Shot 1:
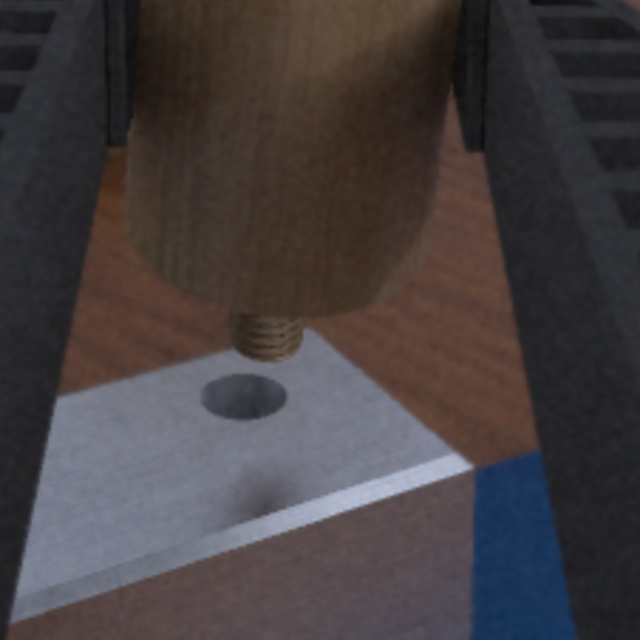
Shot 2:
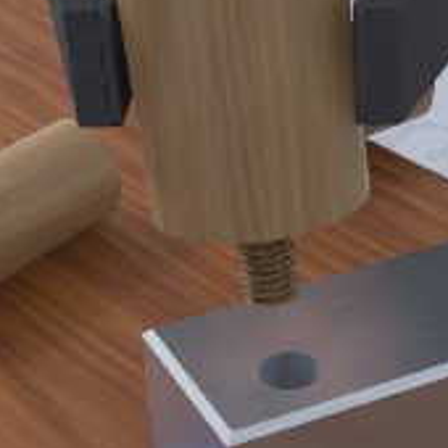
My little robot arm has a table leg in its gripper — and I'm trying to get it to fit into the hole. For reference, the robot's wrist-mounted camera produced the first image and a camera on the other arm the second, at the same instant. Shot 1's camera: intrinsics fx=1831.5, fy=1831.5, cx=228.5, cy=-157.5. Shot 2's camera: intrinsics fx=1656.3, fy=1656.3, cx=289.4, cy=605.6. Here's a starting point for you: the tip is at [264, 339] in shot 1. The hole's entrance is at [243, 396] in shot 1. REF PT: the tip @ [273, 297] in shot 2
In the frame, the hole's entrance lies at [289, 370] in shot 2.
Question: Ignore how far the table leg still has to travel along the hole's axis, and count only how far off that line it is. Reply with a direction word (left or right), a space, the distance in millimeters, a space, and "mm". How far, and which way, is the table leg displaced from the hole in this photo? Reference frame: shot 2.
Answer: left 1.9 mm
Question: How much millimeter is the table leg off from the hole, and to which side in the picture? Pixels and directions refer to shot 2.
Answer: 1.9 mm to the left
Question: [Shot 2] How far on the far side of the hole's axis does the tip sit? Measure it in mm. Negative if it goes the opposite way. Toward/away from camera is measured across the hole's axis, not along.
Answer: 5.0
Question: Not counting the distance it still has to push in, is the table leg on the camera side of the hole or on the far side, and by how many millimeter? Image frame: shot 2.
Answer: On the far side, 5.0 mm.
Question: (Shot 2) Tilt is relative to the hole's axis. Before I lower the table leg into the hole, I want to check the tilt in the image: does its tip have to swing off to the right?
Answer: No
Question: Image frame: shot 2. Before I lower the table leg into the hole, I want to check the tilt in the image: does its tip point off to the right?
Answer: Yes
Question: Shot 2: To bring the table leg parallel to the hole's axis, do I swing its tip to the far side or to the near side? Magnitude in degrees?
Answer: Far side, 9.6 deg
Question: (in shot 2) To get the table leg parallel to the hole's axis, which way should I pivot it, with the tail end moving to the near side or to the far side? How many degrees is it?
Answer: Near side, 9.6 deg
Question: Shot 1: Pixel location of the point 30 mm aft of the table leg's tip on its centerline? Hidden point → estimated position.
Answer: [290, 88]
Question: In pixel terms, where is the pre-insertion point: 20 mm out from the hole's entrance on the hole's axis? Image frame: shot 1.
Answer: [241, 224]
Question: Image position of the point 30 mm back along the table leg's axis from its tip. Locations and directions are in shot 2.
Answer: [246, 91]
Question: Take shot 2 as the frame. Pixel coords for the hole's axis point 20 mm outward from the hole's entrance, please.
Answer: [284, 251]
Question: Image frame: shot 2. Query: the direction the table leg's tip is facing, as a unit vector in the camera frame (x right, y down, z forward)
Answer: [0.12, 0.83, 0.55]
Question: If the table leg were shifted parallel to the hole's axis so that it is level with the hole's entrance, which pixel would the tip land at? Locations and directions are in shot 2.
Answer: [275, 351]
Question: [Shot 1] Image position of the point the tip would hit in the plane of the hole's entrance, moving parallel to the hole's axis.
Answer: [265, 421]
